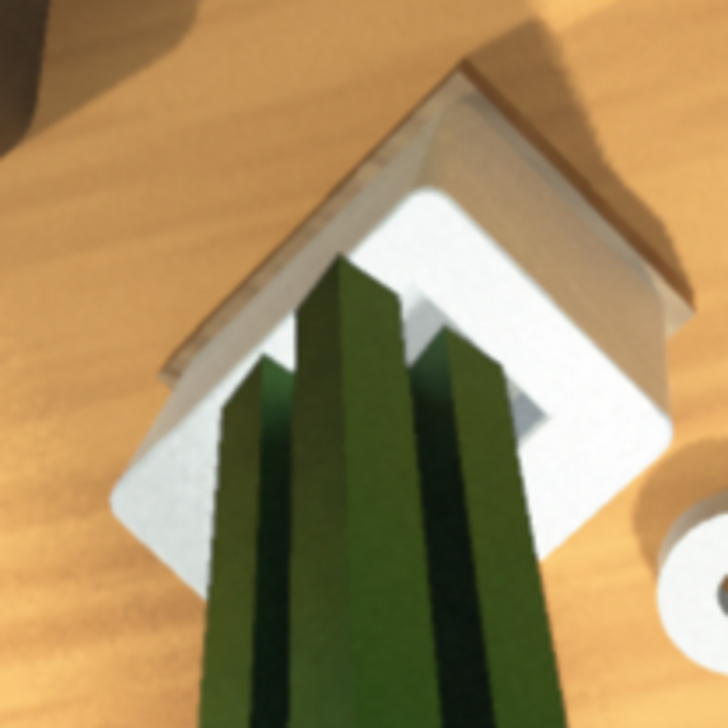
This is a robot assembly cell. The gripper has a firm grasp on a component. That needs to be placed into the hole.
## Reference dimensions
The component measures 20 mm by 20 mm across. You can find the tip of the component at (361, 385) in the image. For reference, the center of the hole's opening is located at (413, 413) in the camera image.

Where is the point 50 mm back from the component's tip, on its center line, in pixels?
(374, 651)
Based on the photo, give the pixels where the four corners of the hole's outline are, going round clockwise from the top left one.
(280, 410), (412, 282), (547, 415), (413, 538)
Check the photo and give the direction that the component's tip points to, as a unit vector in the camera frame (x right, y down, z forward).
[-0.02, -0.52, 0.86]
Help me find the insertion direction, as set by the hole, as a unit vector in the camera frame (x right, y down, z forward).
[0.11, -0.40, 0.91]
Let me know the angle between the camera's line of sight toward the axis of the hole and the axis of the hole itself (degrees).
19 deg
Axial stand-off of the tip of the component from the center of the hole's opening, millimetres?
28 mm
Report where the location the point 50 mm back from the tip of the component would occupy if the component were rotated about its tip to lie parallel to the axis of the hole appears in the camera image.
(294, 574)
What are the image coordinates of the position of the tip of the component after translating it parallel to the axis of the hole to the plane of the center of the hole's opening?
(388, 309)
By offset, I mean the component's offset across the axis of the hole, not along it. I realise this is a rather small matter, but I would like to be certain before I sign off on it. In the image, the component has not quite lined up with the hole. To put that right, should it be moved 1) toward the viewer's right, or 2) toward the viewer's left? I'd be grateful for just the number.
1
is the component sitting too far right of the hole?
no
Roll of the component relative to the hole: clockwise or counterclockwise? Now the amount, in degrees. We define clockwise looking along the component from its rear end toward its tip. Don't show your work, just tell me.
Counterclockwise, 8 deg
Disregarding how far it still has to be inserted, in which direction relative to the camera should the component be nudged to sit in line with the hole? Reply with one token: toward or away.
away
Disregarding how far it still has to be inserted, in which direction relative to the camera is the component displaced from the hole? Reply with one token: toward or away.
toward
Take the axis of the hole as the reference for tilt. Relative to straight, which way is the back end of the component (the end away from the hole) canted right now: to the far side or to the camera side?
Far side
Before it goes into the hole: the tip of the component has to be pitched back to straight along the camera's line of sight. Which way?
Away from the lens
